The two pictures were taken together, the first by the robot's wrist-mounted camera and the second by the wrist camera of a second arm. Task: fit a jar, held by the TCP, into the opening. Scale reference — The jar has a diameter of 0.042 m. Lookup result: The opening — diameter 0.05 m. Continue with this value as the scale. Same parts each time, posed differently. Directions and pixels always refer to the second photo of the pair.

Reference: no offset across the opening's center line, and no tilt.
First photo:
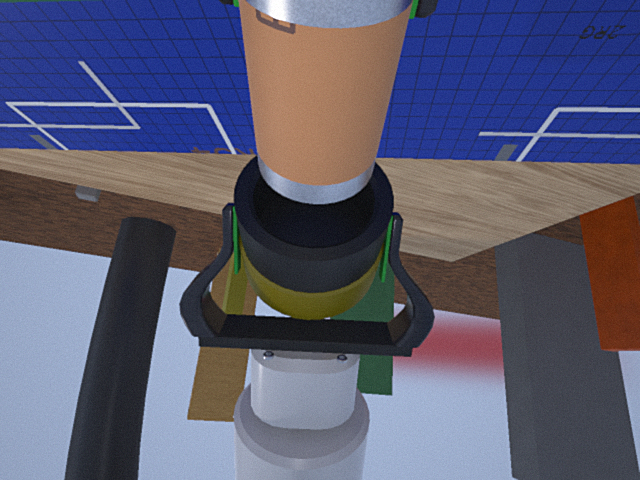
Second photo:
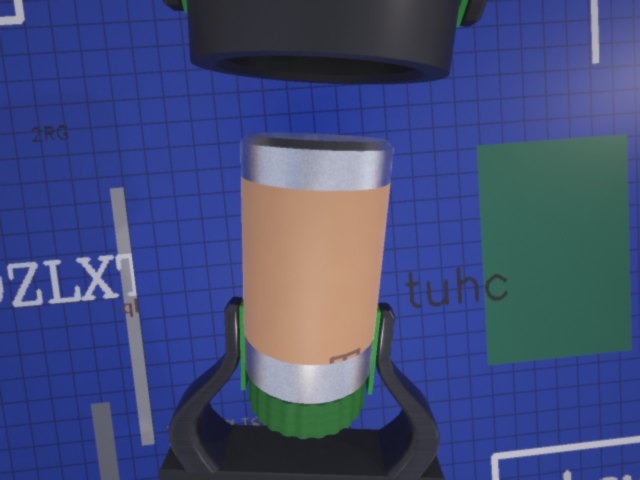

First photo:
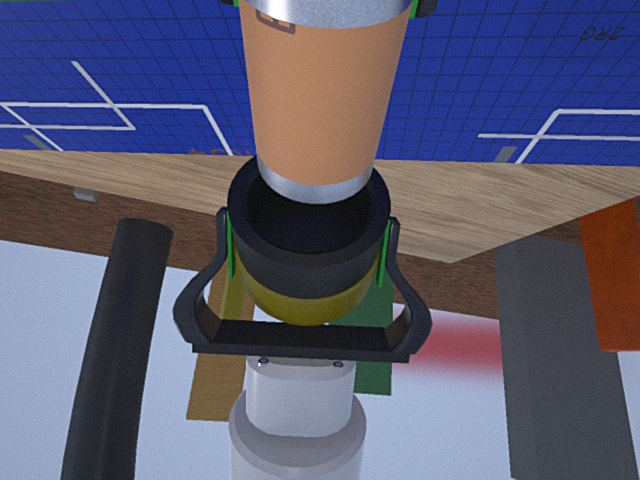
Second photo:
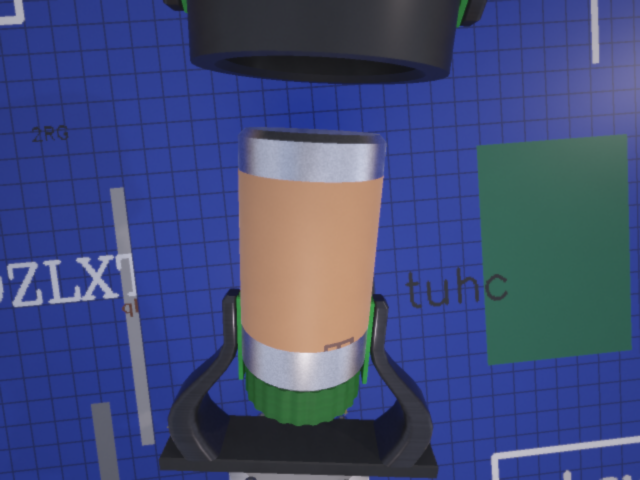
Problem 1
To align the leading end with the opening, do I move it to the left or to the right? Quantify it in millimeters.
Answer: 1.4 mm right
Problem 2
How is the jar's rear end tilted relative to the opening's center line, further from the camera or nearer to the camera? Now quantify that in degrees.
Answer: 0°
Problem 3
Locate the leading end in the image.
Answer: (312, 130)
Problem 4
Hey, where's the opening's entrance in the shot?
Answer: (320, 72)
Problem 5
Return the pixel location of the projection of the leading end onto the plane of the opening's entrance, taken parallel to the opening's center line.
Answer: (315, 73)
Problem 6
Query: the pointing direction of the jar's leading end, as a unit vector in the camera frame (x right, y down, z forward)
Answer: [0.05, -0.95, -0.31]
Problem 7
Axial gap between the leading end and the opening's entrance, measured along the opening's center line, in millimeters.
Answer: 14.9 mm
